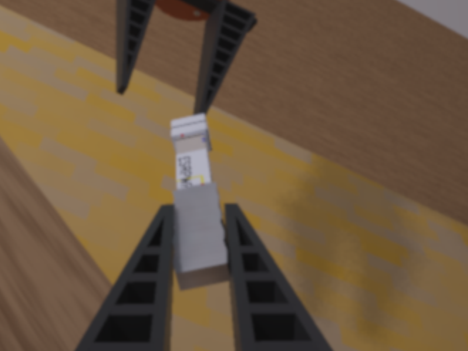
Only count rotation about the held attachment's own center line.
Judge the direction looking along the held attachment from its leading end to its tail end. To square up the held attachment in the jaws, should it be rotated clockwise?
No

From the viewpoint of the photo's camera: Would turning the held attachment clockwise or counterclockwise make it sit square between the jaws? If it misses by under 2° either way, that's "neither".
Clockwise

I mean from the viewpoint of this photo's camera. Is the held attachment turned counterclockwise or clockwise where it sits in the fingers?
Counterclockwise

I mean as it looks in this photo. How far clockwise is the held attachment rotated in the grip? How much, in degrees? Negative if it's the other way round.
-11
